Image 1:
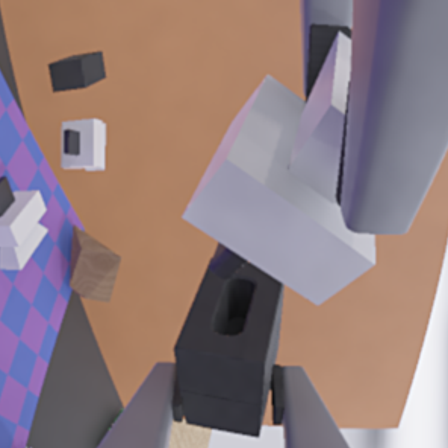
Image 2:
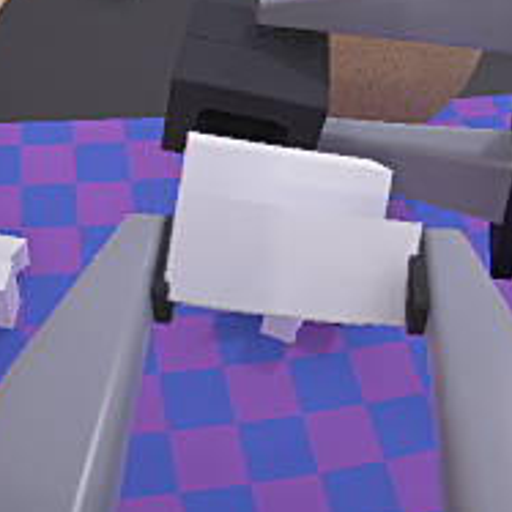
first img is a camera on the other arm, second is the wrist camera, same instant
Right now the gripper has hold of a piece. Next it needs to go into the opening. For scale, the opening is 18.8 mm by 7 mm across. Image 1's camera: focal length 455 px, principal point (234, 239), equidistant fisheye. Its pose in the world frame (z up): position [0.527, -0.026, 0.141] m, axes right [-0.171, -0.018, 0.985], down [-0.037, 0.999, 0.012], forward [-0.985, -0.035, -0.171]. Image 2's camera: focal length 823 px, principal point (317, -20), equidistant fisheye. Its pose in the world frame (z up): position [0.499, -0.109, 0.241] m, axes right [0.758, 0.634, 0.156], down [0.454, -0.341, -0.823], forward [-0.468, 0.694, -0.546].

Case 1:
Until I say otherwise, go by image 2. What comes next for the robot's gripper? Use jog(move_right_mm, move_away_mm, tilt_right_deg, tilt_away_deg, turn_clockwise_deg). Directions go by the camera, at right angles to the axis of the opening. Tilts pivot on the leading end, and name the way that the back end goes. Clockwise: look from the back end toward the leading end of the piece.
jog(-5.0, -0.6, -7, 34, 1)
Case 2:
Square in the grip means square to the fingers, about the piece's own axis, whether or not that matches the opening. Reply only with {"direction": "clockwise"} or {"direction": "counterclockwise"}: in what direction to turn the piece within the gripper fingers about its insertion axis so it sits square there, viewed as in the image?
{"direction": "counterclockwise"}
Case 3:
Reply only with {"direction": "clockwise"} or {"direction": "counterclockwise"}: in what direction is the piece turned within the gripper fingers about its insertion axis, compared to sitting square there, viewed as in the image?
{"direction": "clockwise"}
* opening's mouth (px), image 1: (234, 303)
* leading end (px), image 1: (228, 248)
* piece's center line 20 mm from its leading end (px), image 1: (289, 182)
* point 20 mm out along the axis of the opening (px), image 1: (234, 232)
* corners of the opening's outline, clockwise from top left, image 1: (229, 275), (257, 279), (241, 335), (209, 330)
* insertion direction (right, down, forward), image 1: [0.00, 0.81, 0.59]
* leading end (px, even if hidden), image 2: (259, 203)
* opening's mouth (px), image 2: (241, 130)
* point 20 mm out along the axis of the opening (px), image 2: (232, 198)
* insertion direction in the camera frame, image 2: [0.02, -0.47, 0.88]
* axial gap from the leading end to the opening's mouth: 19.8 mm
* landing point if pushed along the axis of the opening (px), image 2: (266, 136)
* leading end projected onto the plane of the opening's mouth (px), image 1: (229, 319)
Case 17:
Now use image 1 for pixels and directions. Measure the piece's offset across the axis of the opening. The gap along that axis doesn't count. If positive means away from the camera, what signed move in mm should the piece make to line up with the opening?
+4.9 mm
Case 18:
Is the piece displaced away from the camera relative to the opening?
No
